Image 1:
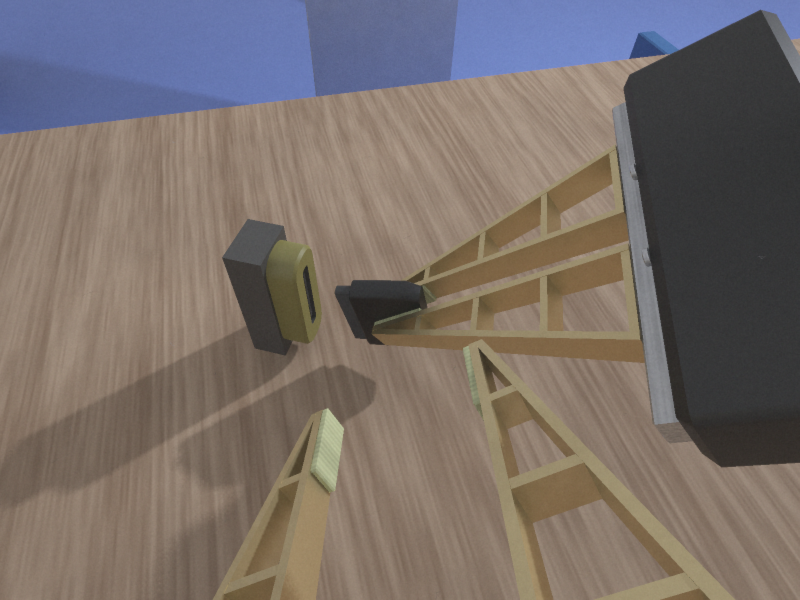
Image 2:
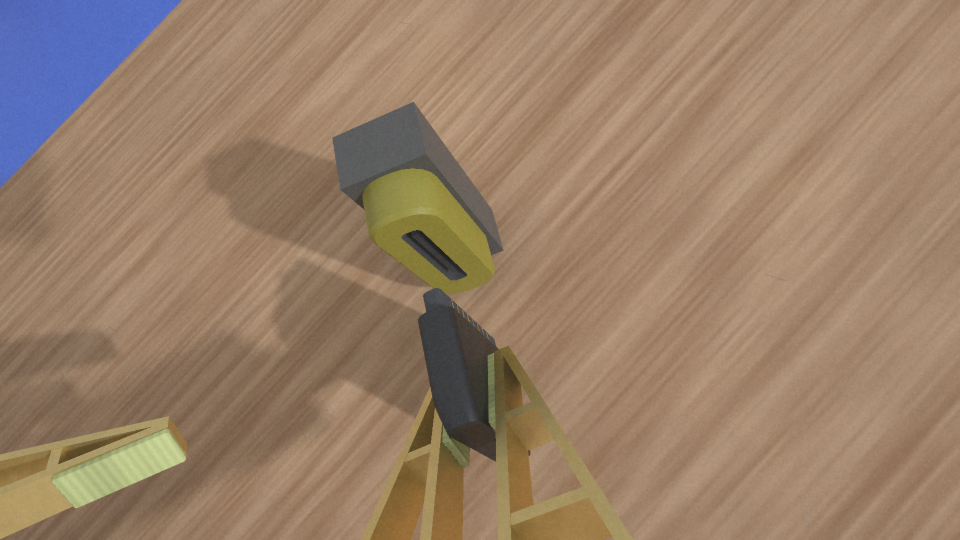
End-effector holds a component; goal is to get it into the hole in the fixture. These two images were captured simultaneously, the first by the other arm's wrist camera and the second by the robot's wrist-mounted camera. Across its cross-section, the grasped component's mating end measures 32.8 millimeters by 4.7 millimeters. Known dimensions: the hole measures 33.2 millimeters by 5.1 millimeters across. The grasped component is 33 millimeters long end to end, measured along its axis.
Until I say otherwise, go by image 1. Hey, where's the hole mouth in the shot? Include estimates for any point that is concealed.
(309, 296)
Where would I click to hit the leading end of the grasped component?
(346, 313)
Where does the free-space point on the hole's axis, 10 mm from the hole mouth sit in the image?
(333, 301)
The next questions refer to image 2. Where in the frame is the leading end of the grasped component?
(461, 318)
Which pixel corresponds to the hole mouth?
(437, 257)
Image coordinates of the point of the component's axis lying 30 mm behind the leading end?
(488, 430)
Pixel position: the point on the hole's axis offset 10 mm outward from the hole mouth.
(445, 293)
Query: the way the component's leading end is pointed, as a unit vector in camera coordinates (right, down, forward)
[-0.22, -0.77, 0.60]
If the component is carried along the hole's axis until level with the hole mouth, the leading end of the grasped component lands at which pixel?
(449, 266)
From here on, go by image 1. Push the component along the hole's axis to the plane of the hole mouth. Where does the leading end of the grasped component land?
(312, 305)
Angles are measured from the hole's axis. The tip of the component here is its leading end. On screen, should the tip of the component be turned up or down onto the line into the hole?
up
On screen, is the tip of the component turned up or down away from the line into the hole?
down
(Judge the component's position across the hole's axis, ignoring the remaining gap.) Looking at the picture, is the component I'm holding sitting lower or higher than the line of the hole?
lower
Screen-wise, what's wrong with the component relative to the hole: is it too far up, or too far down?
It's too far down on the screen.
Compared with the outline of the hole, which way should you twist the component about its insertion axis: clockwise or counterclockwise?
Twist it clockwise.
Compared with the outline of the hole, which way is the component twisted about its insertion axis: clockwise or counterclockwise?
It's twisted counterclockwise.
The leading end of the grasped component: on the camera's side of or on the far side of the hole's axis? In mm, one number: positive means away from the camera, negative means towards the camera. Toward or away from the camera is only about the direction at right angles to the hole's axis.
+5.8
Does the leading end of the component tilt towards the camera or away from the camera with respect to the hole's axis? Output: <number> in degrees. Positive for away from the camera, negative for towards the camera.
+7
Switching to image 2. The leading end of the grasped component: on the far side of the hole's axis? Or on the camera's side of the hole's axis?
far side
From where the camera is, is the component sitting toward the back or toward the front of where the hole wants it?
back
